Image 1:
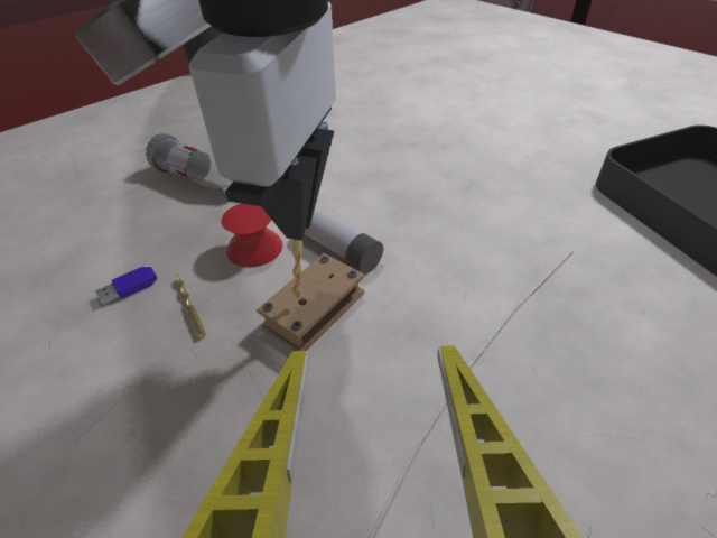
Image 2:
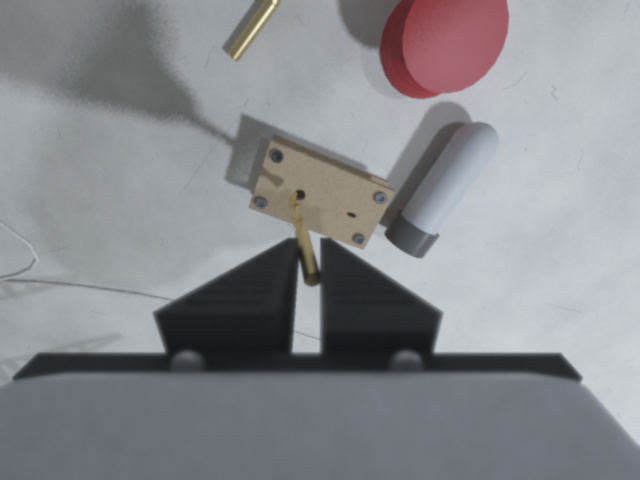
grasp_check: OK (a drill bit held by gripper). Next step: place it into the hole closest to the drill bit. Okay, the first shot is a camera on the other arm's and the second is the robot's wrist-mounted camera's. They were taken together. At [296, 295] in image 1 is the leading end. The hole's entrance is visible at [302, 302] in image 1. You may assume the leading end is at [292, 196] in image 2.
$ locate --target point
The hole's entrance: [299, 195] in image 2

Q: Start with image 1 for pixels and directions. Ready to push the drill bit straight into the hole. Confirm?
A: Not yet. Tilt the drill bit's back end 9 degrees to the left and 6 degrees nearer to the camera, pivoting on its leading end. Shift the drill bit 3.1 mm to the right and 1.4 mm further from the camera. Then guide it straight in.
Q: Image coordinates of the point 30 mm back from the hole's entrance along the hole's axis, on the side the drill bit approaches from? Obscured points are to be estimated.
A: [296, 268]
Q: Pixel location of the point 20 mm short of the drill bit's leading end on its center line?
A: [296, 269]
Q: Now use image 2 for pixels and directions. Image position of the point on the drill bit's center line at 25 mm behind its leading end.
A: [298, 221]
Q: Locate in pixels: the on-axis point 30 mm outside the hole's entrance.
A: [295, 218]
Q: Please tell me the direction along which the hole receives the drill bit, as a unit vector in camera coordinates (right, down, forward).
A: [0.00, -0.45, 0.89]
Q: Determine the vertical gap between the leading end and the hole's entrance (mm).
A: 8.3
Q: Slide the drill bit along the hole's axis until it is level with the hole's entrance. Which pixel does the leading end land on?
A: [294, 191]
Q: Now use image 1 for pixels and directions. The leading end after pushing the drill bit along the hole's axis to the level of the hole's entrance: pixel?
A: [297, 304]
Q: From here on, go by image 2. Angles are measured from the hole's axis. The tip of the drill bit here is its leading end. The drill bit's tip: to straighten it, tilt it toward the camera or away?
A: Away, by 2°.
